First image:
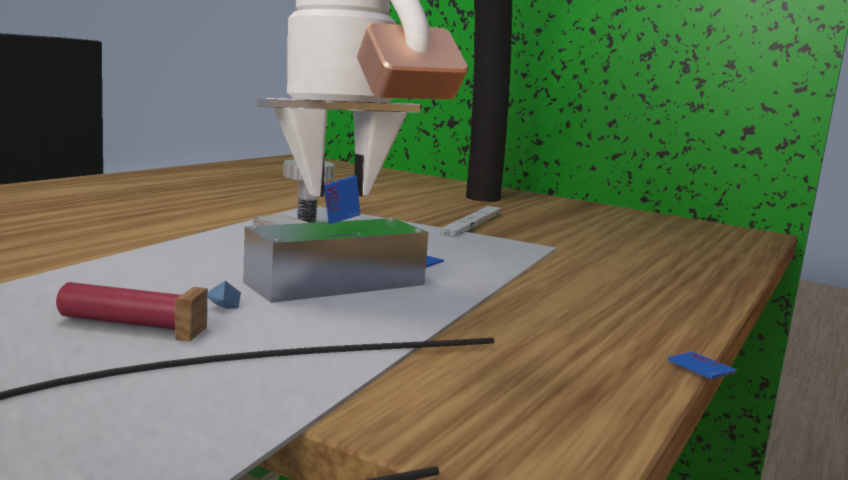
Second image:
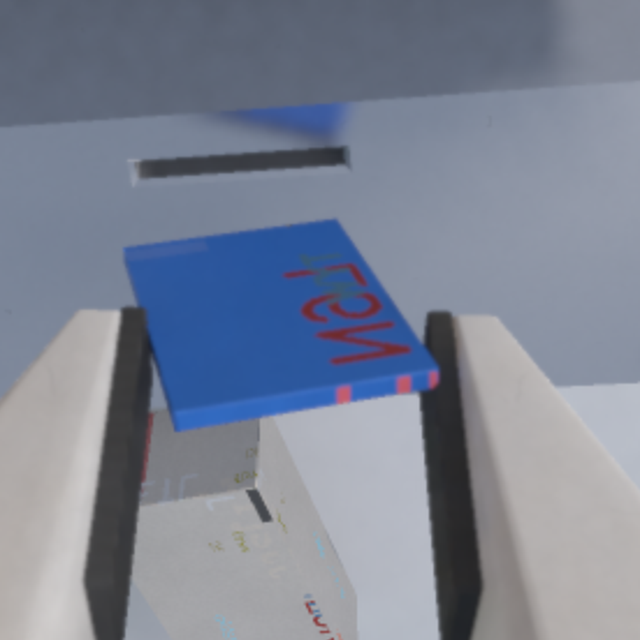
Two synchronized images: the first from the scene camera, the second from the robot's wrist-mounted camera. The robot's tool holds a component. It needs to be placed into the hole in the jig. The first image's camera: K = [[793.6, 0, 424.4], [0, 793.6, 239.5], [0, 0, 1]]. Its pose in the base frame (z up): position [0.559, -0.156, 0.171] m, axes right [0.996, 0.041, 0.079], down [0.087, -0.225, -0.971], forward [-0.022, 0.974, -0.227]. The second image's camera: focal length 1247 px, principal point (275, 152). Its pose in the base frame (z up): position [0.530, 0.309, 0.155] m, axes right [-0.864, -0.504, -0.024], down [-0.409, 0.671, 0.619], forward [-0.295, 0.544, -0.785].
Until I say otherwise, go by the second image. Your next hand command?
Tilt the component's back end 14 degrees to the left and 17 degrees away from the viewer, pivoting on its leading end. Twist it 6 degrees anticlockwise, as seen from its back end. Move the component 1.6 mm toward the viewer. Then push it straight in.
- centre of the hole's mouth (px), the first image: (344, 234)
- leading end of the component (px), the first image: (344, 219)
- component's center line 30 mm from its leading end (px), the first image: (340, 182)
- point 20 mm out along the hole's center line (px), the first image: (345, 207)
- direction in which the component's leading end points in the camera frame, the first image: [0.04, 0.83, 0.56]
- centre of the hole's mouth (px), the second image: (239, 166)
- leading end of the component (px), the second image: (231, 240)
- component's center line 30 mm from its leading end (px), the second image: (304, 388)
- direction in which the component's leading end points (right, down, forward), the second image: [-0.25, -0.38, 0.89]
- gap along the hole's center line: 11.0 mm
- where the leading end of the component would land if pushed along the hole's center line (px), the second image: (236, 177)
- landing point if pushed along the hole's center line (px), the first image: (343, 234)

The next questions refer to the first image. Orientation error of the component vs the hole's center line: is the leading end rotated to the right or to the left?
right

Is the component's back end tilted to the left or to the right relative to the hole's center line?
left

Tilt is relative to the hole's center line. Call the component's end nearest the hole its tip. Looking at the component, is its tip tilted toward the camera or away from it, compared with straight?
away

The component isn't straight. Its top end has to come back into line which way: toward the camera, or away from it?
away

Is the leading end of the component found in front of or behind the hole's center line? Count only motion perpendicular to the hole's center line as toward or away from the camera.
behind
